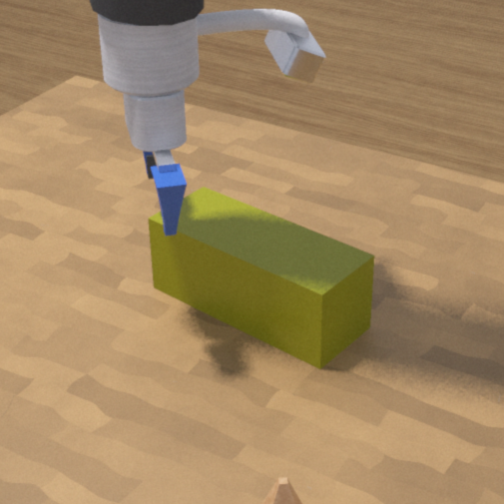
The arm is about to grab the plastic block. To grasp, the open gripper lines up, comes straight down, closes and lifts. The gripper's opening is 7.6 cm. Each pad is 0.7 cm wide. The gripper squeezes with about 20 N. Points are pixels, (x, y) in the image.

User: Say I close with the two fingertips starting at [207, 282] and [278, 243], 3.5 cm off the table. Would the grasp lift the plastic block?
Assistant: Yes.
